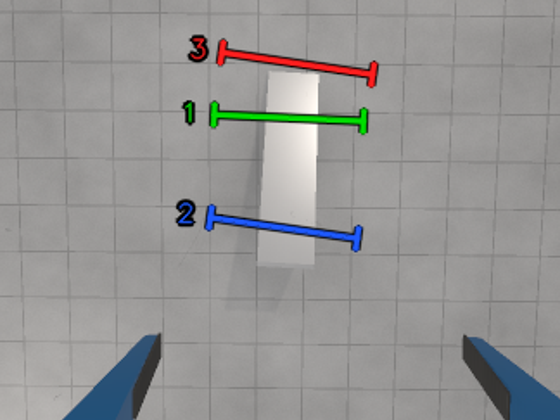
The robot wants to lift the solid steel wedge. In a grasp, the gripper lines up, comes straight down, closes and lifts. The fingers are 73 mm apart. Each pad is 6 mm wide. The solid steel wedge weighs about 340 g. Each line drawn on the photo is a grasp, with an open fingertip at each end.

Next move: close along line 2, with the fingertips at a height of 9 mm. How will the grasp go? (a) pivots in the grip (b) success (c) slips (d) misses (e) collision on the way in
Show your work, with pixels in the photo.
Open fingertips: [210, 217] and [357, 238]
Way in: clear.
The fingers overlap it by 29 mm from their tips.
Width at the pads: 24 mm
Once gripped, the pads press on it about 5° from head-on.
Weight: about 340 g
Center of mass: [287, 185], 22 mm horizontally from the middle of where it's gripped
The pads can hold that.
Answer: b
